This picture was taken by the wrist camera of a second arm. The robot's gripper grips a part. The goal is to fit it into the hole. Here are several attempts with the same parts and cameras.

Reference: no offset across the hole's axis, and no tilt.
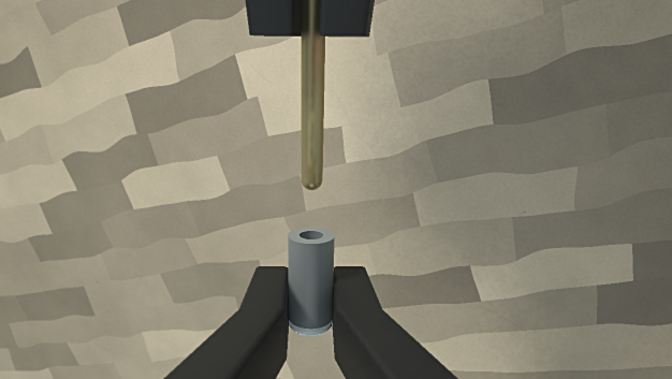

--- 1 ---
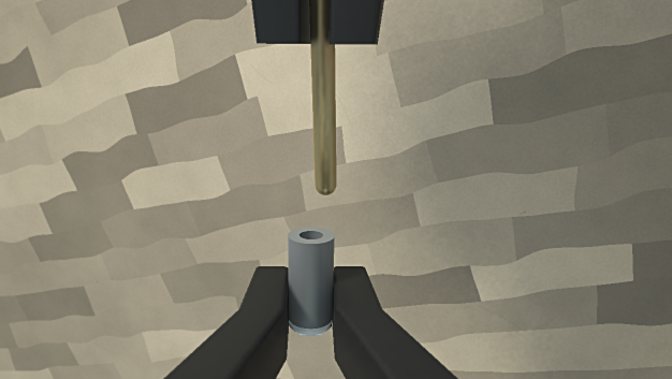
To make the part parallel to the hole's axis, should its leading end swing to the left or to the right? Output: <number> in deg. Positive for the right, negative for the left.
-2
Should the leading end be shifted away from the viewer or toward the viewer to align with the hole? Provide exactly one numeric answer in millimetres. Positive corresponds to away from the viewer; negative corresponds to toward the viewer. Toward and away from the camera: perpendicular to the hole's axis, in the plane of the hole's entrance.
-0.6
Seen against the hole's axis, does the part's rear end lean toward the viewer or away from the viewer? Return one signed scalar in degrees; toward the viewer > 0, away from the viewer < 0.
2
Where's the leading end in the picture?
[325, 194]

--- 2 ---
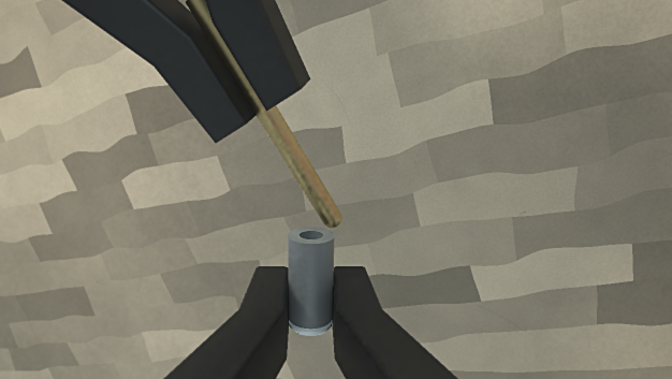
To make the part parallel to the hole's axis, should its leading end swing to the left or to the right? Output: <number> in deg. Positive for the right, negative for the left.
-32
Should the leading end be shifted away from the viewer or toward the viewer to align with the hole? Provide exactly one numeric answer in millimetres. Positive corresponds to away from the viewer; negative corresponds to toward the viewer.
-3.7
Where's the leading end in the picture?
[337, 226]

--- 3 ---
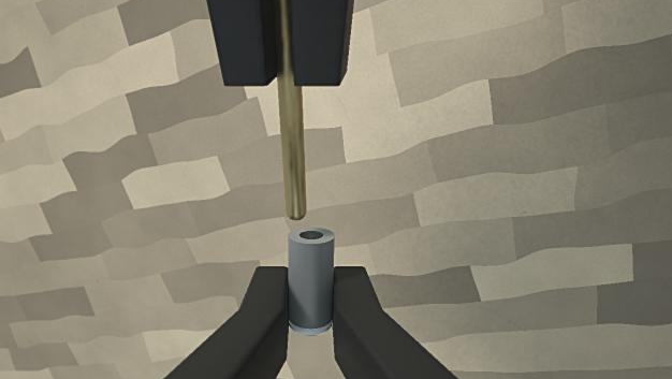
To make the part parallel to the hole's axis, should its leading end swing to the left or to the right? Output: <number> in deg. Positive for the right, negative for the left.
-2
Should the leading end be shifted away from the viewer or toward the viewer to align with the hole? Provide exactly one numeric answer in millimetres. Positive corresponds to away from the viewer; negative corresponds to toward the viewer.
0.4
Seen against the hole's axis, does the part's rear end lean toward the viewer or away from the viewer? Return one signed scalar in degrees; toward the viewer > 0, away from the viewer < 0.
7
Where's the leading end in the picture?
[296, 219]
